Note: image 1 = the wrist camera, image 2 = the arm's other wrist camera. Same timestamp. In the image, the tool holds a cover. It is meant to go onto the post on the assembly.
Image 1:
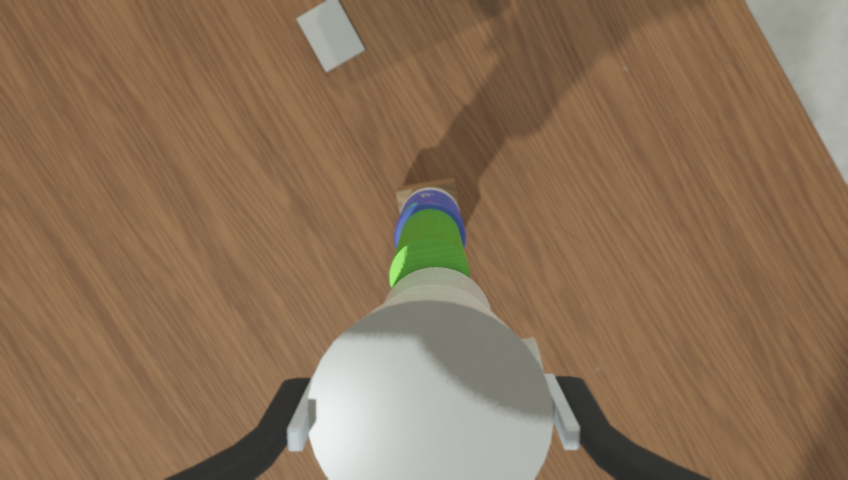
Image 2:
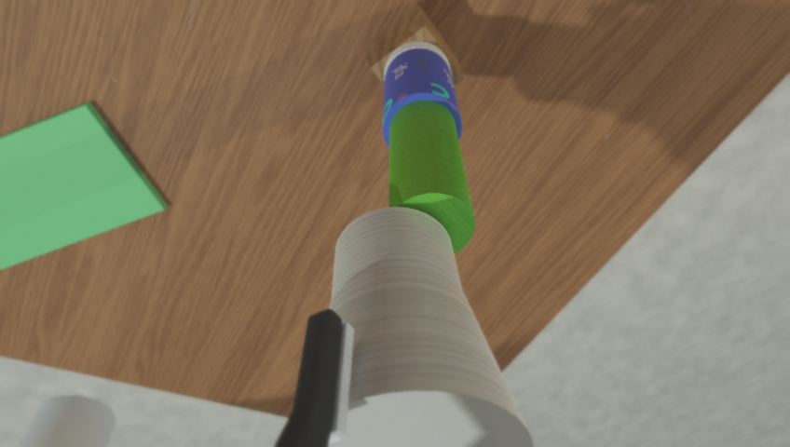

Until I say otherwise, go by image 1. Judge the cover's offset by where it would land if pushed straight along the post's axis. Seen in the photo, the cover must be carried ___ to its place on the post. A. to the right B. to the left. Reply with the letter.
B

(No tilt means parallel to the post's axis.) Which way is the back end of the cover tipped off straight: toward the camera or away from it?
The back end is tipped toward the camera.

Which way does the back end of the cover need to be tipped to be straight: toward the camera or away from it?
The back end needs to be tipped away from the camera.

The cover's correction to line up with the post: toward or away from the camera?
Toward

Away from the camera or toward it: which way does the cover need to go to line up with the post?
toward

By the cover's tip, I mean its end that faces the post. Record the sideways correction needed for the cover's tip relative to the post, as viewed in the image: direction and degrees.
Left, 1.8°
